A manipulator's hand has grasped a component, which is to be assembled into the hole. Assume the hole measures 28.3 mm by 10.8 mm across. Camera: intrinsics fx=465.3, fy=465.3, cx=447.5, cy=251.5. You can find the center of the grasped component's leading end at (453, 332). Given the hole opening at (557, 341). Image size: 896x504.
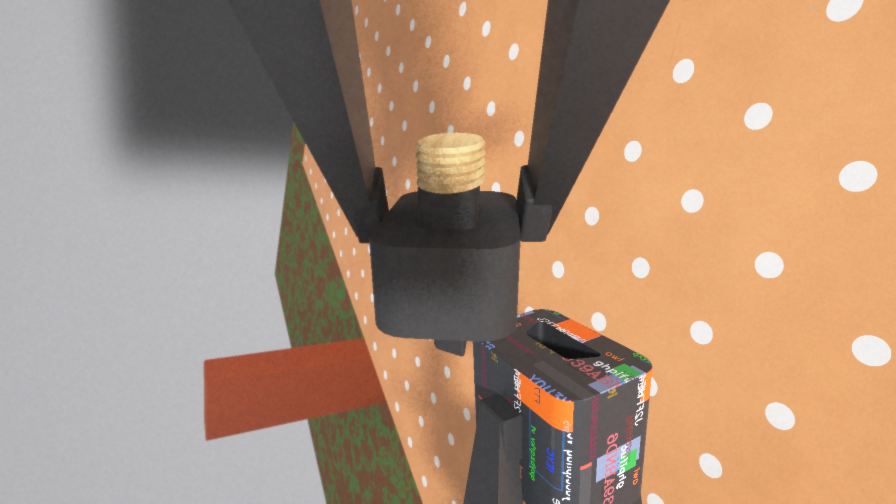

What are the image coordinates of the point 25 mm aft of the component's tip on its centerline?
(452, 253)
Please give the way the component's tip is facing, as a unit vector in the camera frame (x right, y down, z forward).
[0.01, 0.94, 0.35]
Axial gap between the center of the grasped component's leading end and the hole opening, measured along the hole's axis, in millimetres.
10.1 mm
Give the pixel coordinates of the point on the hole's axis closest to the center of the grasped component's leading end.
(558, 312)
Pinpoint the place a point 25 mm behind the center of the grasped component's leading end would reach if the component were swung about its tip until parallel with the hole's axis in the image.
(448, 251)
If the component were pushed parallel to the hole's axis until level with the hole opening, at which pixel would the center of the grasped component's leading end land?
(454, 362)
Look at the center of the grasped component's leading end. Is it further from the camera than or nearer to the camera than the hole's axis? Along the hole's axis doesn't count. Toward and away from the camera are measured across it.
nearer
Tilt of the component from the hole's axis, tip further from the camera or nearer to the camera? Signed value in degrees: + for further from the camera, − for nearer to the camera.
2.9
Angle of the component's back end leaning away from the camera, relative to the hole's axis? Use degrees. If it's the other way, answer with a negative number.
-2.9
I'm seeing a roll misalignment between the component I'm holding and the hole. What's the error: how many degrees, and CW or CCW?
35.2° CW
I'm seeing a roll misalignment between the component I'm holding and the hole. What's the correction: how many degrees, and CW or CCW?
35.2° CCW
